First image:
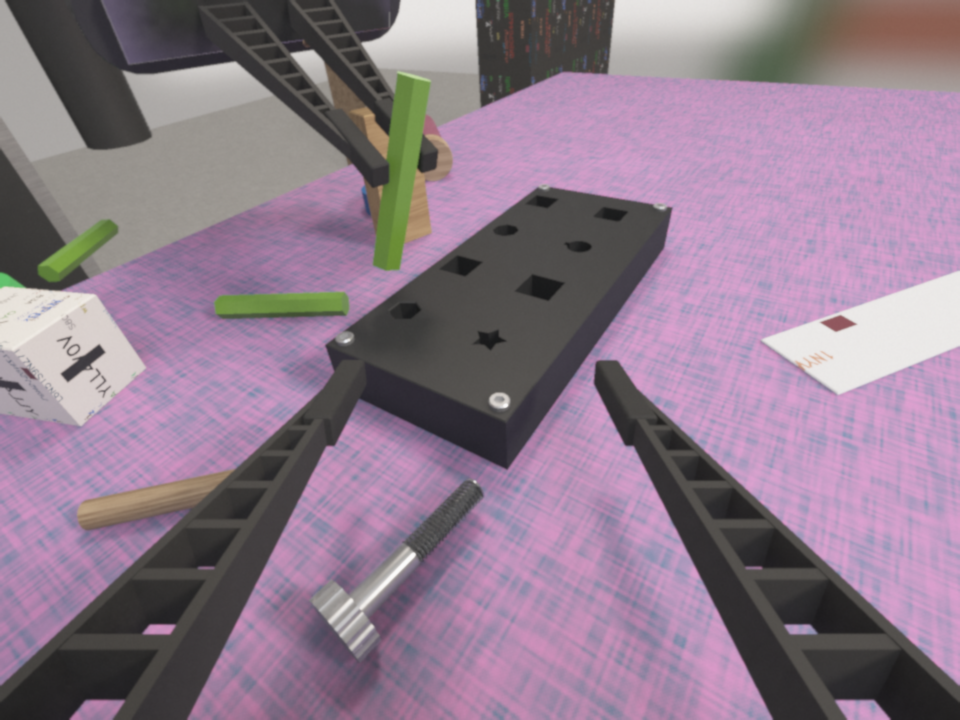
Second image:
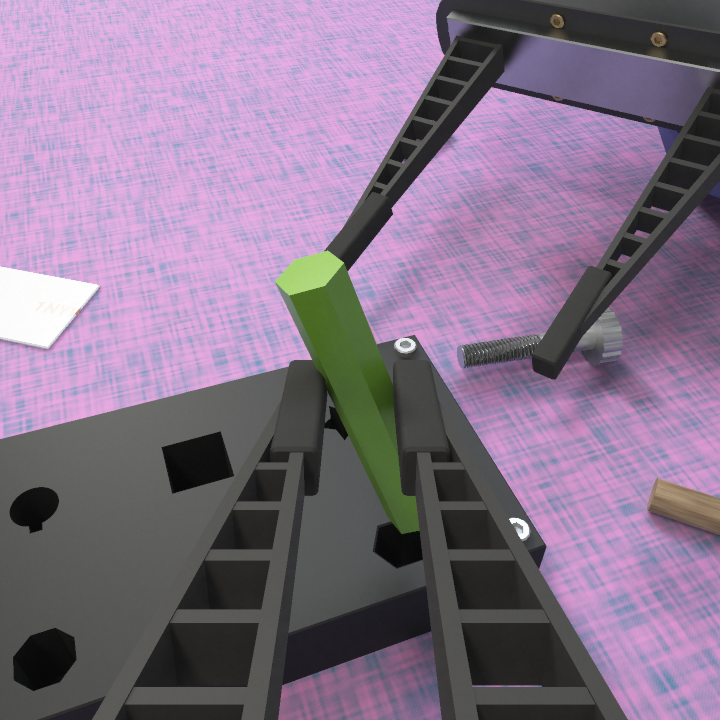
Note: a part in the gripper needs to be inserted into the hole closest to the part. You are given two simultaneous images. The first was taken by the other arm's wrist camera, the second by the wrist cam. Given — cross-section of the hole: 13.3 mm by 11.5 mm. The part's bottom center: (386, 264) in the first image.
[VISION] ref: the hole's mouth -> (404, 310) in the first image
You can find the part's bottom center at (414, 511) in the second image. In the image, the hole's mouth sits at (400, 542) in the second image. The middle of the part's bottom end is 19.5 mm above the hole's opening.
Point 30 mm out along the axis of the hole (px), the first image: (391, 241)
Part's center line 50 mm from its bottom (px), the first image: (407, 124)
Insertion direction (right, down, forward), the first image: [0.06, 0.76, 0.65]
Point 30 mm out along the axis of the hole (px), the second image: (406, 464)
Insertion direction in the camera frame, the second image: [0.00, 0.71, 0.70]
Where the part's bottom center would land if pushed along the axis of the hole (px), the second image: (409, 559)
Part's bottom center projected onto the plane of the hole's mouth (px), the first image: (395, 307)

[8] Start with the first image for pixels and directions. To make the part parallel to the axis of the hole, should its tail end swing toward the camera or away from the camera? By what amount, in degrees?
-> Toward, 3.3°

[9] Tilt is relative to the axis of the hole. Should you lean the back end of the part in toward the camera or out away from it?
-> toward

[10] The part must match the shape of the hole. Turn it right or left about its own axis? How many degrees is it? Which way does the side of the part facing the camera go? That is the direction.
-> Right, 20.3°

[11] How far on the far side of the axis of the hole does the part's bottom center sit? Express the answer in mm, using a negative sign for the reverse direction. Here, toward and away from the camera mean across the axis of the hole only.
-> 3

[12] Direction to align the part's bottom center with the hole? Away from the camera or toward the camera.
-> Toward

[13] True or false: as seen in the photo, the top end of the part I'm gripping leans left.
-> False

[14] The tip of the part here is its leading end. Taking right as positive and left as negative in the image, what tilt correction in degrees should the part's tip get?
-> 18.6°

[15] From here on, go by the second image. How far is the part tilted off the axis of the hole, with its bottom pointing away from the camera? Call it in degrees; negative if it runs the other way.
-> -2.3

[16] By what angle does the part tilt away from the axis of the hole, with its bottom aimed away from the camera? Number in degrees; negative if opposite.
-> -2.3

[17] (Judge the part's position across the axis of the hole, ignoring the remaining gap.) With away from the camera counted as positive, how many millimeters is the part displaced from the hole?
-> -4 mm
